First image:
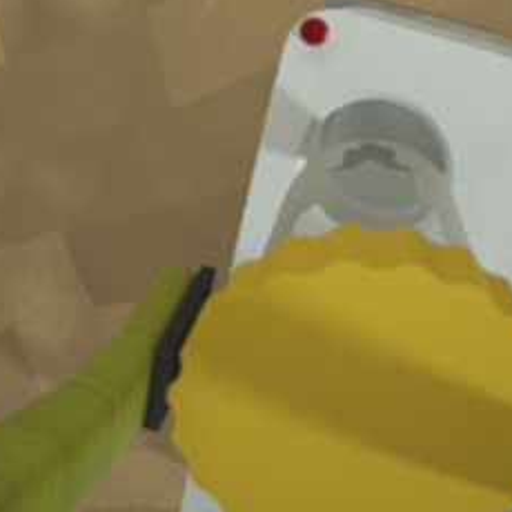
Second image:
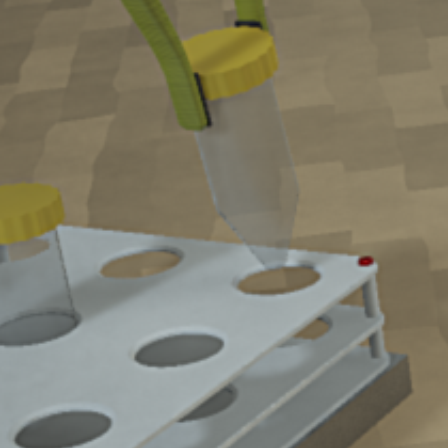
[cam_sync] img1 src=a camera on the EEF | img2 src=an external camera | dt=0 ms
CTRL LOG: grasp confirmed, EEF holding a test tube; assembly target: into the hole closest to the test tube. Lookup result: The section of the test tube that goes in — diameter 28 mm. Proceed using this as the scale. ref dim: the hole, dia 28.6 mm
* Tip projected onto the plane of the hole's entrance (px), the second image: [277, 277]

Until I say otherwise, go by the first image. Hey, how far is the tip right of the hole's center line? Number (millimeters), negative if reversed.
0.1
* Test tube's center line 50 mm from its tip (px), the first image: [367, 300]
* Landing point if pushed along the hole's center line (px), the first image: [373, 172]
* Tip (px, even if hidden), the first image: [370, 177]
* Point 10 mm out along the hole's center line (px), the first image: [364, 184]
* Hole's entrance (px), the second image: [278, 277]

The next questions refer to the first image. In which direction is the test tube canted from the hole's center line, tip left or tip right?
Left
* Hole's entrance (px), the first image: [373, 171]
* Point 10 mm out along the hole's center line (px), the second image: [274, 249]
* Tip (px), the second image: [275, 265]
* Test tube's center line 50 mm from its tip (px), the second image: [239, 129]

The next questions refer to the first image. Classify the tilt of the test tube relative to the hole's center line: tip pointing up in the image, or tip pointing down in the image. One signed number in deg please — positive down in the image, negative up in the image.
-2.3

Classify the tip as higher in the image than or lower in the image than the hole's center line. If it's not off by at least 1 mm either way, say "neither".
neither
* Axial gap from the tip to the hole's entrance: 4.3 mm

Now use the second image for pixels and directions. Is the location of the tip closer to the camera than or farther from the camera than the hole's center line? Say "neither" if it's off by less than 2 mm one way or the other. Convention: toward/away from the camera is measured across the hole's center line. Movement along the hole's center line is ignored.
neither
